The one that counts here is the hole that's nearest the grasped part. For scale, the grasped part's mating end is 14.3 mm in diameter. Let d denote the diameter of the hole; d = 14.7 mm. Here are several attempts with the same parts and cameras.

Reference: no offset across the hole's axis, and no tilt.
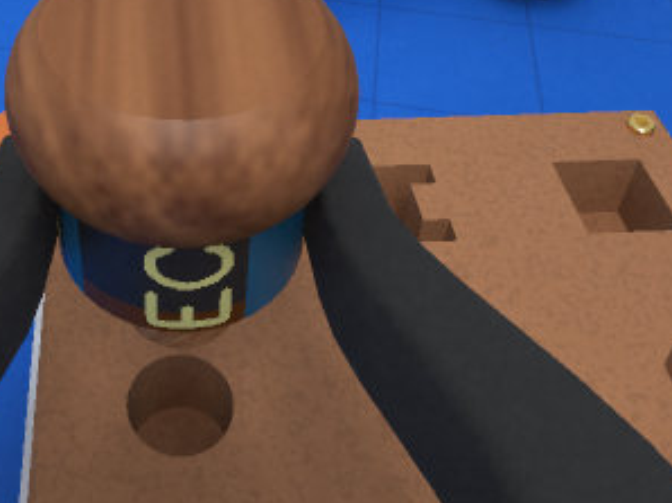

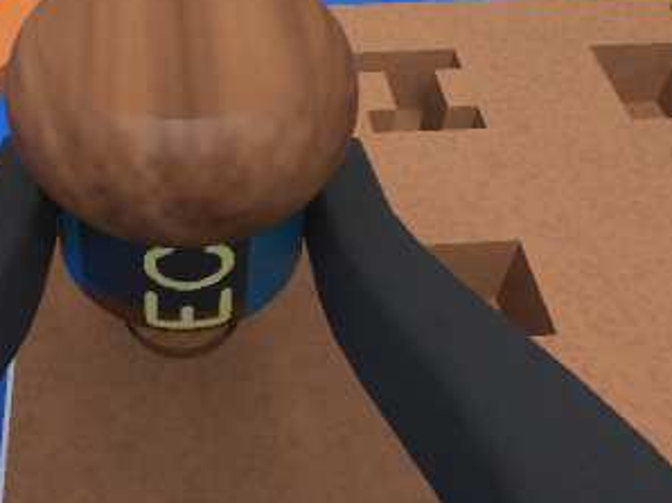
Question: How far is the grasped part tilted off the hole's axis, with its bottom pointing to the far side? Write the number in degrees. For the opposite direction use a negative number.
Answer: -4
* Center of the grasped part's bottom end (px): (180, 298)
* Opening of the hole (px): (181, 302)

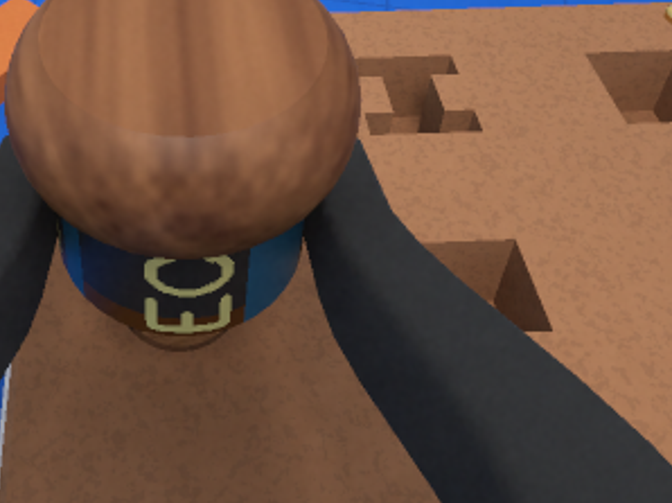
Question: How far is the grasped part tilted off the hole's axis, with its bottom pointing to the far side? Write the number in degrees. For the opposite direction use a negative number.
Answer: 0
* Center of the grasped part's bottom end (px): (179, 295)
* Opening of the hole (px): (178, 296)

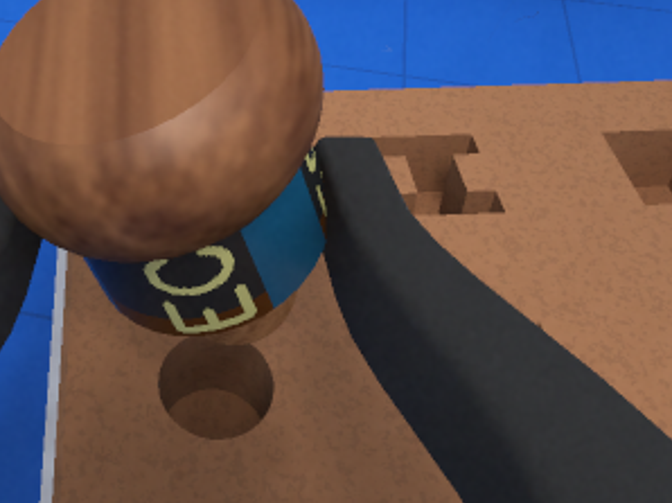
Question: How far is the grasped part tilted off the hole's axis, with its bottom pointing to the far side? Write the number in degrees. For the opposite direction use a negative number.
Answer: 3
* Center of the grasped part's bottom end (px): (241, 293)
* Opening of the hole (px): (215, 382)

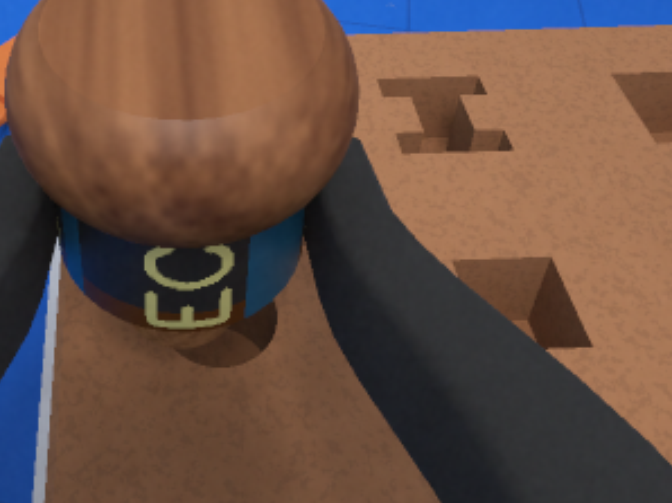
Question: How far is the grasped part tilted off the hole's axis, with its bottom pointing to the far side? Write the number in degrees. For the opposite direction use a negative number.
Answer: 0
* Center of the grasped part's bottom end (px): (180, 298)
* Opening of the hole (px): (217, 313)

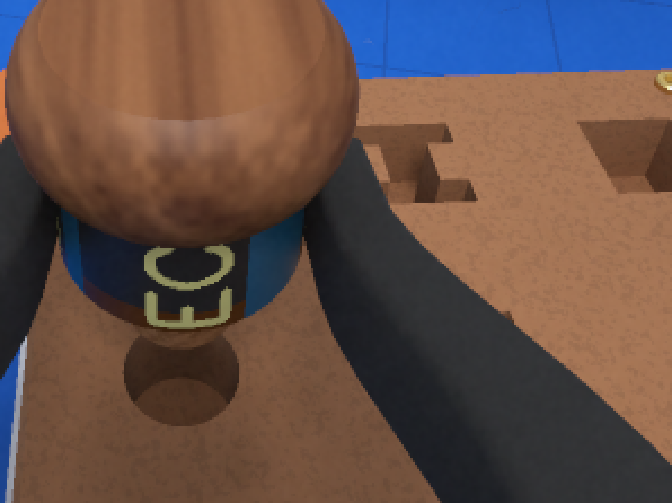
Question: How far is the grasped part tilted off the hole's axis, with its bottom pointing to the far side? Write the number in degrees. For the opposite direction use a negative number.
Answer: 0
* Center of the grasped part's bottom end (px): (180, 298)
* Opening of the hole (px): (181, 370)

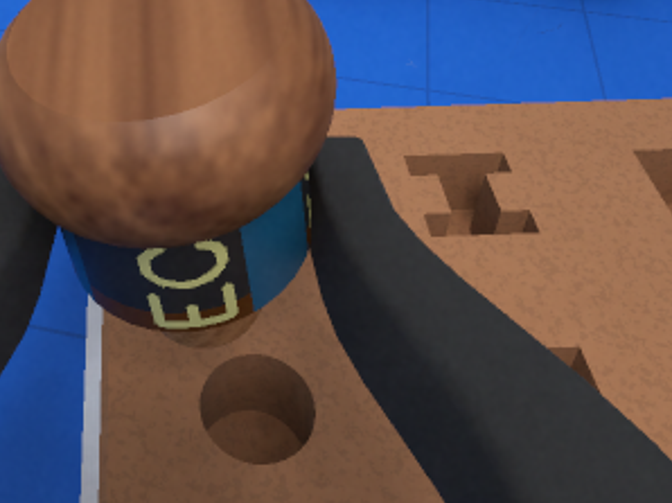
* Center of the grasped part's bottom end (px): (206, 298)
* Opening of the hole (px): (257, 406)

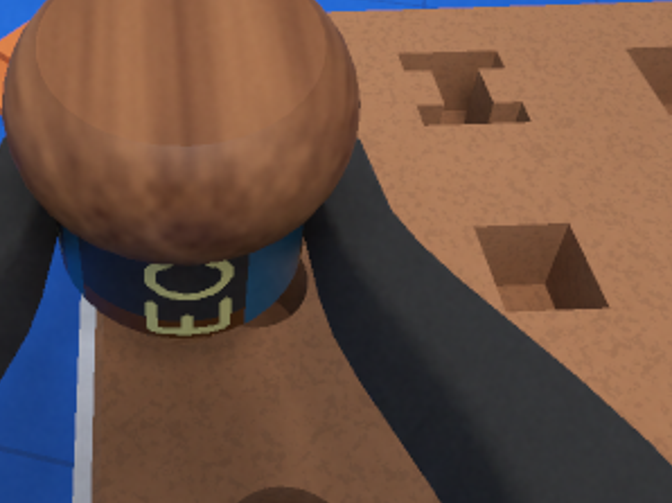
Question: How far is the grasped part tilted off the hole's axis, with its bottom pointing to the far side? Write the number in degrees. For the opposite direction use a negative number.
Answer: 2
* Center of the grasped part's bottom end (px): (181, 293)
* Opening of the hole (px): (250, 276)
